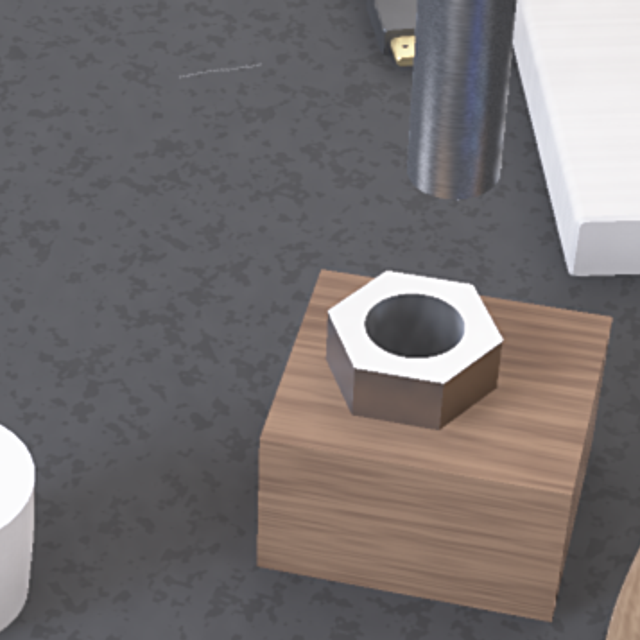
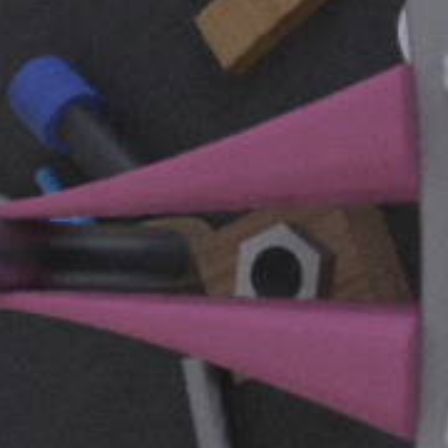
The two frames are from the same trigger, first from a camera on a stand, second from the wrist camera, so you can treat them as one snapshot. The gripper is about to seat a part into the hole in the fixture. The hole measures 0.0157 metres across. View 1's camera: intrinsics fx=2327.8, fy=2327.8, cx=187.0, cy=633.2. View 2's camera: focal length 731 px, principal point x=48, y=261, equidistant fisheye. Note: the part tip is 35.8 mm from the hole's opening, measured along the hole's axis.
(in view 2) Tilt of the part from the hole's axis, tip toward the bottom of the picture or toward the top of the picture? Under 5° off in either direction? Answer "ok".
ok
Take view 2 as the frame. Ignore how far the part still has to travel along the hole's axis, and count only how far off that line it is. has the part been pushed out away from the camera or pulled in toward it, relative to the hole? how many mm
pushed out away from the camera, 7 mm
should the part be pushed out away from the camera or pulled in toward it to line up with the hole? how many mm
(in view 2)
pulled in toward the camera, 7 mm
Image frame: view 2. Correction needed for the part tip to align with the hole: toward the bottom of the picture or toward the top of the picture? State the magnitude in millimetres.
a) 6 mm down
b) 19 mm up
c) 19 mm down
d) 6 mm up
a
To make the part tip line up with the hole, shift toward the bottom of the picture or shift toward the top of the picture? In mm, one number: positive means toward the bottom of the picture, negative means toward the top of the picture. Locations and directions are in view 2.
+6
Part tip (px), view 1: x=453, y=170
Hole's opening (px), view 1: x=414, y=325
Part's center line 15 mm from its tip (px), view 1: x=460, y=81
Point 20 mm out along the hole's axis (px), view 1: x=423, y=222
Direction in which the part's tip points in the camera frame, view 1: [0.02, 0.66, 0.75]
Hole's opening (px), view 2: x=275, y=276
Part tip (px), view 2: x=166, y=256
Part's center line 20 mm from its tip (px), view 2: x=105, y=256
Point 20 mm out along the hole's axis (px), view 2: x=233, y=279
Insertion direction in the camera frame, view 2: [0.75, -0.01, 0.67]
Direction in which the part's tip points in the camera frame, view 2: [0.74, 0.00, 0.67]
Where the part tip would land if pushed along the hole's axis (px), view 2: x=252, y=255
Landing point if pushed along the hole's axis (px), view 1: x=435, y=362
